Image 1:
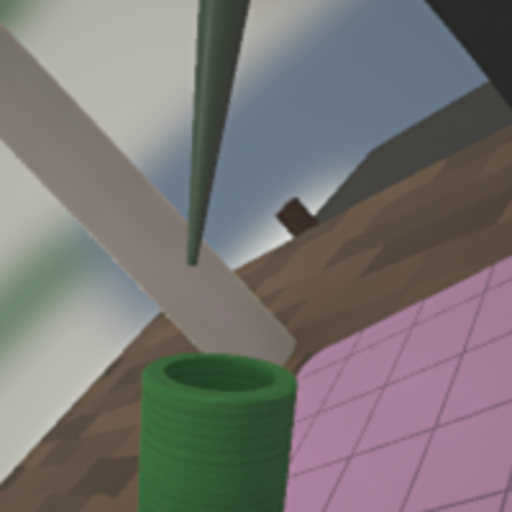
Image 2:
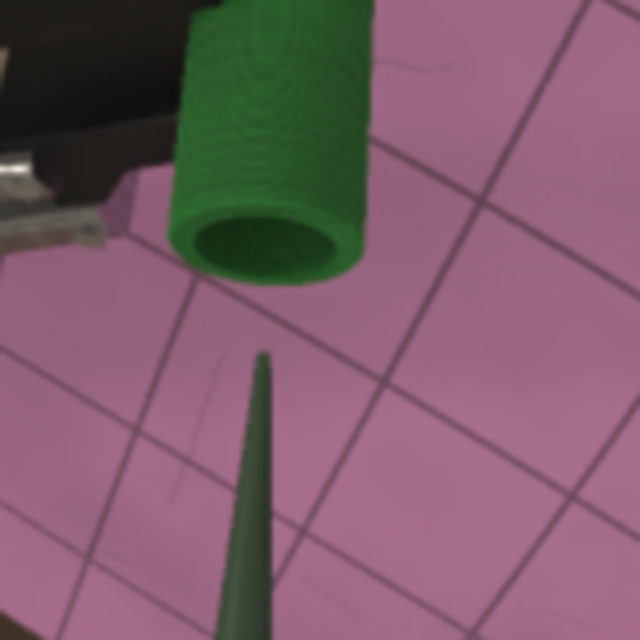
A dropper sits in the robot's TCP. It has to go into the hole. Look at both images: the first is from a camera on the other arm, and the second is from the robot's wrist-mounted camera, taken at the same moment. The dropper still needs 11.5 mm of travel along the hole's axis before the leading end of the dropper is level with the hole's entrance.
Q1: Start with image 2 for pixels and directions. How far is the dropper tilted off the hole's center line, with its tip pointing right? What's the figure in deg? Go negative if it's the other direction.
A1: -0.3
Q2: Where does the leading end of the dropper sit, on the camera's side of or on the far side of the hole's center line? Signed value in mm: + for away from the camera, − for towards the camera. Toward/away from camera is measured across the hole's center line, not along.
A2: -5
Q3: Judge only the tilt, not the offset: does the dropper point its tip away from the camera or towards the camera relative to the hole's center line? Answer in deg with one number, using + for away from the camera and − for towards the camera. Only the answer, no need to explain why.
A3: -3.4
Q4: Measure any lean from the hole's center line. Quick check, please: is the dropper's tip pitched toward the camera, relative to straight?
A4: Yes
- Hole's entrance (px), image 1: (220, 373)
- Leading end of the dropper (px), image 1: (191, 265)
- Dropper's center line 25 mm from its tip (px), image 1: (219, 41)
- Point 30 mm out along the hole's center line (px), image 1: (240, 100)
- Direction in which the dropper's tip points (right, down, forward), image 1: [-0.12, 0.96, 0.27]
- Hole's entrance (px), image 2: (265, 248)
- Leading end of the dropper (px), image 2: (263, 353)
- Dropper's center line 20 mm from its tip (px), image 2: (246, 603)
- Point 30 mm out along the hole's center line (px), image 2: (238, 591)
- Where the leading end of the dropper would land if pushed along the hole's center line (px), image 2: (273, 224)
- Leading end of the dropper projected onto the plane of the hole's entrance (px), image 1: (185, 363)
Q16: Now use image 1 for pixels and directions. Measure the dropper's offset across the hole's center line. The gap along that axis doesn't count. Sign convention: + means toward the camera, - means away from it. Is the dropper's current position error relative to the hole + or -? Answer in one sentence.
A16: The error is -.
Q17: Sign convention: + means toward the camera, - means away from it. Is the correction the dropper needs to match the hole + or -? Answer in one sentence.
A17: The correction is +.
